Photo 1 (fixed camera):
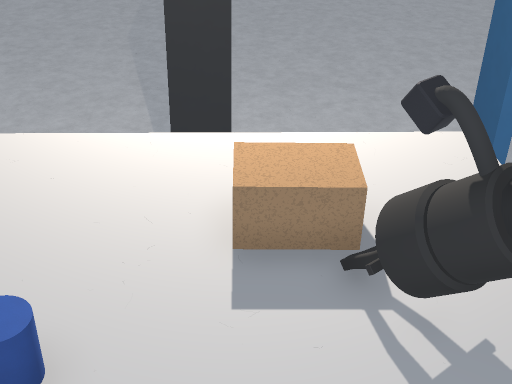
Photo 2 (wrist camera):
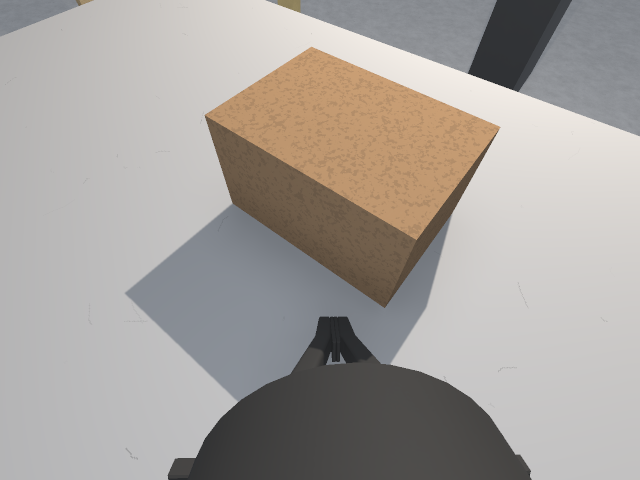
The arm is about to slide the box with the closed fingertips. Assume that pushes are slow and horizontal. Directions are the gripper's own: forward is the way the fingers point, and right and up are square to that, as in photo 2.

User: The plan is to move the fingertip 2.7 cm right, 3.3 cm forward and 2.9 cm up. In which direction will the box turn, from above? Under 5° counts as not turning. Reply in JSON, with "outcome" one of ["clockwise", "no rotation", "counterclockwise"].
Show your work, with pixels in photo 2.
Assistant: The push goes from (333, 325) to (376, 251).
In photo 2, it goes mostly up.
The center of mass is at (346, 170). Projected to the push's height, it's at (342, 202).
The push's line passes right of the center of mass.
Pushing up, right of the center of mass, turns it counterclockwise.
Answer: {"outcome": "counterclockwise"}

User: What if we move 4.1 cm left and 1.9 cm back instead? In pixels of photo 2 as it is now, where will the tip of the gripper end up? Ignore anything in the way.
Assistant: (246, 347)
